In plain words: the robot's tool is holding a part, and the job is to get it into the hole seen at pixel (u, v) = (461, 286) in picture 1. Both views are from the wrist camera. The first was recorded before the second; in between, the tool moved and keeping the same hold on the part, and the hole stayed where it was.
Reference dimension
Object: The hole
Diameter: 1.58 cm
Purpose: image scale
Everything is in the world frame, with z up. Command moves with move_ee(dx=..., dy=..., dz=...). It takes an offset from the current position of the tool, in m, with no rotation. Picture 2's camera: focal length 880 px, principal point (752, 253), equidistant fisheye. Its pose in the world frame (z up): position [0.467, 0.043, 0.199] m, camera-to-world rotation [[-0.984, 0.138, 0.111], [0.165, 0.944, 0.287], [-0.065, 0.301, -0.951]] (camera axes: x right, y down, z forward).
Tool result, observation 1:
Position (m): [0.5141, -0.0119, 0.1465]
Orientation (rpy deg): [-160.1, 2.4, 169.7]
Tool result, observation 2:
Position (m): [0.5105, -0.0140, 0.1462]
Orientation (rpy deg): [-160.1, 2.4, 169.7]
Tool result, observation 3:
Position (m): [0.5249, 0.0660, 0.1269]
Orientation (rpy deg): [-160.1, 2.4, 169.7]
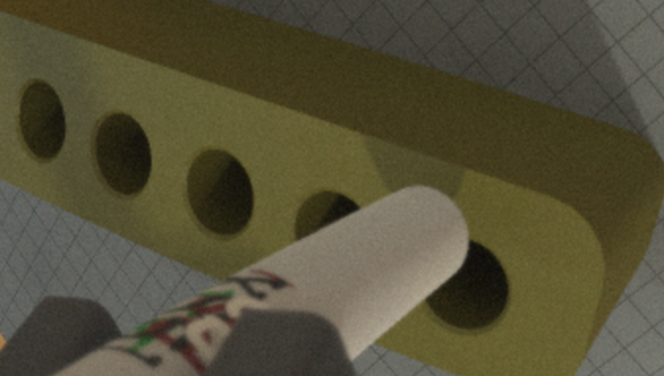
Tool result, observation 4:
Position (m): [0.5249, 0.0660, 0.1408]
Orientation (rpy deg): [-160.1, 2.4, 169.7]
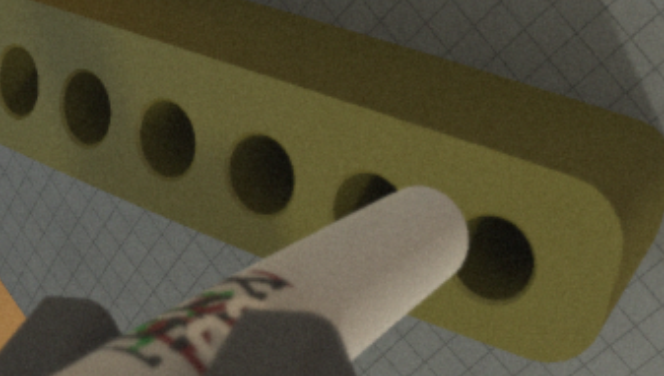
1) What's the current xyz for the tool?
[0.5249, 0.0660, 0.1408]

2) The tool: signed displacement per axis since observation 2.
[0.0144, 0.0800, -0.0054]

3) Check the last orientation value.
[-160.1, 2.4, 169.7]
